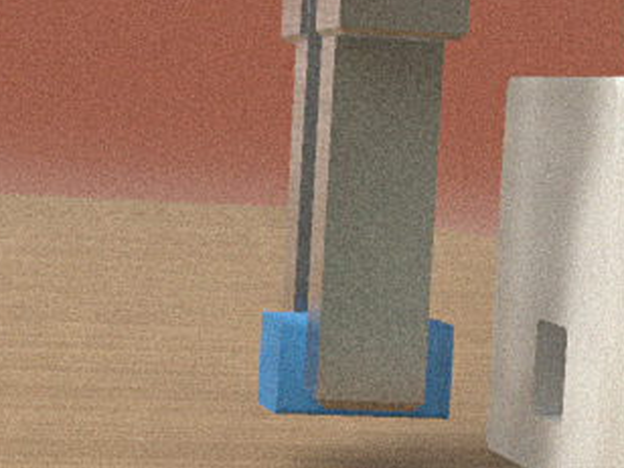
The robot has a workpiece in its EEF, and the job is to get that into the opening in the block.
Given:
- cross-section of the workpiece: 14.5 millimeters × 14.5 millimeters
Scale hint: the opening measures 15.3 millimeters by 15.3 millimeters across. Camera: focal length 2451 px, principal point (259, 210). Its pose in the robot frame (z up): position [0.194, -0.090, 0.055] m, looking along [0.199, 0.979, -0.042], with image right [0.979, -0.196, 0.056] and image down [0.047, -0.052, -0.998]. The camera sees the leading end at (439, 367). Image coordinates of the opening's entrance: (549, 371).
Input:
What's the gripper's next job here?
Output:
It's lined up and straight, so guide it straight in.
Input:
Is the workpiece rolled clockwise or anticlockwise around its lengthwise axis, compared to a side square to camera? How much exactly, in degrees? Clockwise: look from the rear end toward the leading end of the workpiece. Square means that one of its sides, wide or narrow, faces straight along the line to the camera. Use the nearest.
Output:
6 degrees clockwise
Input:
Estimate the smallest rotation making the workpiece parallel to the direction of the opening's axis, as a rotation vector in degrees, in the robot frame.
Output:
[0, 0, 0]
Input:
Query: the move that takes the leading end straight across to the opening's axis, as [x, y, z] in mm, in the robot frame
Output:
[0.0, 0.0, 0.0]
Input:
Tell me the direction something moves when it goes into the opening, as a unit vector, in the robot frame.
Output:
[1.00, 0.00, 0.00]
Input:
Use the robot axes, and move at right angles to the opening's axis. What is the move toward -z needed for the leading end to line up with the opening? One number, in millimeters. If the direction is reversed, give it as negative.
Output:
0
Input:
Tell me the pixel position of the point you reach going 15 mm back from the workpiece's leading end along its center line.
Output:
(345, 364)
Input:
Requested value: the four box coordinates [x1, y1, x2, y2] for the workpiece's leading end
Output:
[424, 317, 454, 420]
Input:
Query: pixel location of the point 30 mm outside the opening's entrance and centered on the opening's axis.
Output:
(364, 365)
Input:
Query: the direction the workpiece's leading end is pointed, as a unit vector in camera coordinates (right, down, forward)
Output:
[0.98, 0.05, 0.20]
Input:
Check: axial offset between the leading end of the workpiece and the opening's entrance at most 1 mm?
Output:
No
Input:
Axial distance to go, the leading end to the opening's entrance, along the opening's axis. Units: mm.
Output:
18 mm
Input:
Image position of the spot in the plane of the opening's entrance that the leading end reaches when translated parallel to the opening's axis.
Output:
(549, 371)
